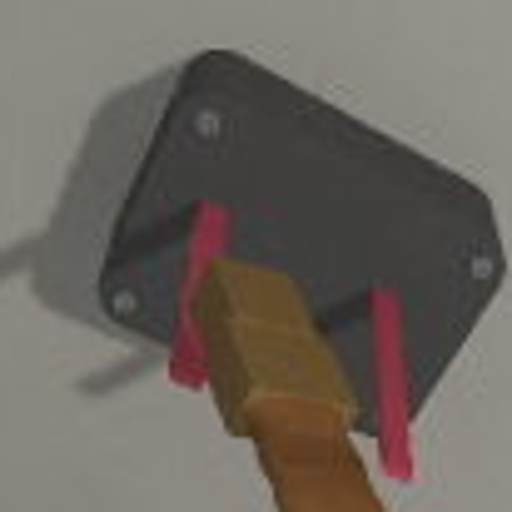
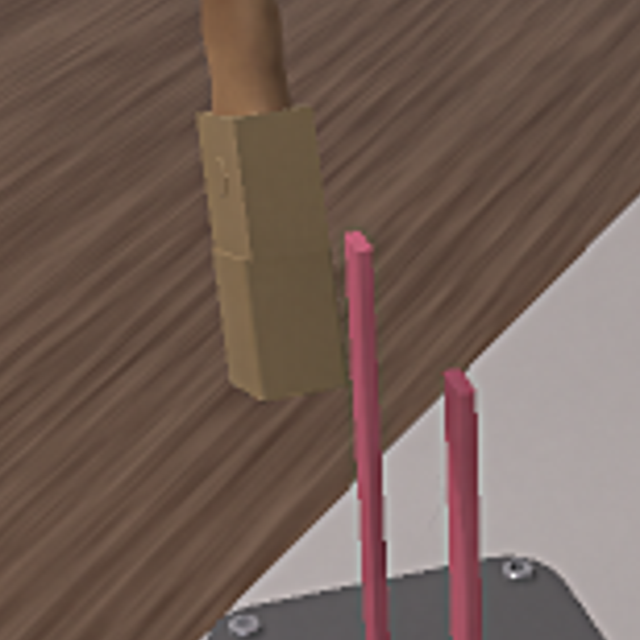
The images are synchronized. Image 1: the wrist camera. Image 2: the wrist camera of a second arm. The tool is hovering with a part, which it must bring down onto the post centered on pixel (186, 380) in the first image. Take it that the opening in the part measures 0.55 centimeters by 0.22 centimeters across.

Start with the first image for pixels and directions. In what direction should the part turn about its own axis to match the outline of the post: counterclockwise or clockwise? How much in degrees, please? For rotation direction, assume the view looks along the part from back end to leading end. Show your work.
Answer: Across its leading end, its midline runs from (196, 280) to (278, 301)
Matched to the post, that would run from (197, 278) to (277, 302)
So it's rolled about 2° counterclockwise
=> 2° clockwise

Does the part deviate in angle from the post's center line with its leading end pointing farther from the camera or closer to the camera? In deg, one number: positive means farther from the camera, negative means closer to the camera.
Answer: -7

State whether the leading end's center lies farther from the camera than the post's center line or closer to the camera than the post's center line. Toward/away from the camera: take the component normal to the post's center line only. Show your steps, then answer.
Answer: The first image: leading end at (238, 291), post at (186, 380)
The second image: leading end at (288, 385), post at (459, 381)
Let g be the gap along the axis, d the offset away from the first image's camera, and s the offset to the right in the first image
s ≈ 5.4 mm
In the first image it looks -12.8 mm out along the axis: 0.51 g + 0.86 d - 0.02 s = -12.8
In the second image it looks -0.1 mm out along the axis: 0.87 g + 0.29 d + 0.4 s = -0.1
Solving: g = 2.9 mm, d = -16.5 mm
=> closer
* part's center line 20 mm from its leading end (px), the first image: (278, 385)
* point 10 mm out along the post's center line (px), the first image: (180, 417)
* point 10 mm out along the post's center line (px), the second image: (457, 291)
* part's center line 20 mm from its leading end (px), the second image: (261, 182)
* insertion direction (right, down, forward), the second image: [0.07, 0.91, 0.40]
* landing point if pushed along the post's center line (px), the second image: (290, 412)
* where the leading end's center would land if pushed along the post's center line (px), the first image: (239, 281)
